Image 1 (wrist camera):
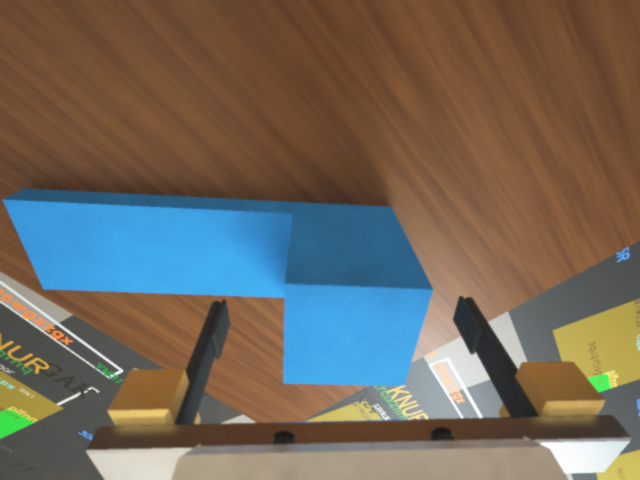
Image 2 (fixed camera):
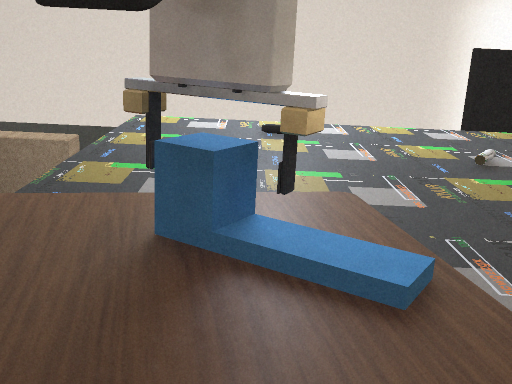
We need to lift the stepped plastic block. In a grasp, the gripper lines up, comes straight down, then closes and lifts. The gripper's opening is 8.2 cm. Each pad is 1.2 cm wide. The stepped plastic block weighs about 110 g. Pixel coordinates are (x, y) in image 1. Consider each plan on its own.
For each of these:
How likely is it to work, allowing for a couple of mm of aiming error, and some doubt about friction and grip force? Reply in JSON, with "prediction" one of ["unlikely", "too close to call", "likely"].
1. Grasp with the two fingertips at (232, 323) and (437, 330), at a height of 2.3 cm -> {"prediction": "too close to call"}
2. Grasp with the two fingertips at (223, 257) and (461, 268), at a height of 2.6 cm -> {"prediction": "likely"}
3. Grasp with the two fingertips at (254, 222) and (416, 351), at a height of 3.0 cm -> {"prediction": "likely"}
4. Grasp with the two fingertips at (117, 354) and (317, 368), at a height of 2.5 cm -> {"prediction": "unlikely"}
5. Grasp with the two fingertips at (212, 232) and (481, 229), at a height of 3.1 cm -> {"prediction": "unlikely"}
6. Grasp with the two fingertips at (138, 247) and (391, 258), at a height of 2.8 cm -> {"prediction": "unlikely"}
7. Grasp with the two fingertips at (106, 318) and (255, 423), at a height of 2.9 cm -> {"prediction": "unlikely"}
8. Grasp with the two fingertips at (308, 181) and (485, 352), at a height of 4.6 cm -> {"prediction": "unlikely"}
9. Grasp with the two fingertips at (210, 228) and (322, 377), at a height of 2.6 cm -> {"prediction": "unlikely"}
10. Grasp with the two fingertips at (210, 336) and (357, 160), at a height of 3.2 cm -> {"prediction": "unlikely"}
